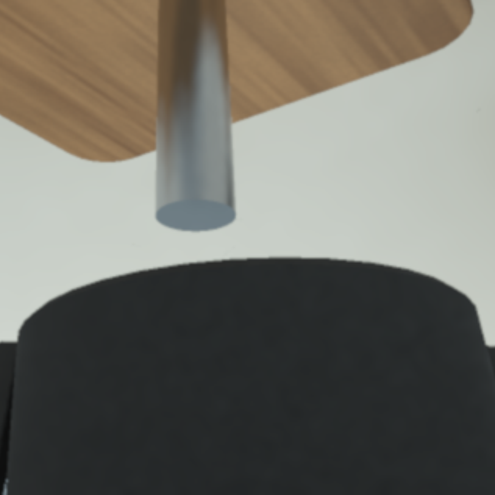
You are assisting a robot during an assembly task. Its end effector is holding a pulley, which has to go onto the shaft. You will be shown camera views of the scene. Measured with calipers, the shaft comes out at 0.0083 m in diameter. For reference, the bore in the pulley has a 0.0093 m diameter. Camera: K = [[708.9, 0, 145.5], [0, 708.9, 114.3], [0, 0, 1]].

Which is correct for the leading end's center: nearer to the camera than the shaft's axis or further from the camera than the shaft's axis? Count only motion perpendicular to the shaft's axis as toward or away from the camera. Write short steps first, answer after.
Leading end at (240, 330), shaft at (195, 216)
Gap along the axis ≈ 12.0 mm
Pushed straight on, it lands at (234, 207)
Its miss has a component of 8.0 px nearer to the camera
Scale that way ≈ 3.99 px/mm
Offset = 8.0 / 3.99 = 2.0 mm
So: Nearer
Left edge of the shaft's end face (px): (155, 217)
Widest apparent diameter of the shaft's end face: 81 px
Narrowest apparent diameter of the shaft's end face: 32 px
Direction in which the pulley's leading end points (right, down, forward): [-0.02, -0.85, 0.52]
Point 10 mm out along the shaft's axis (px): (197, 314)
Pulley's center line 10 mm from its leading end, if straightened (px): (246, 452)
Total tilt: 2°
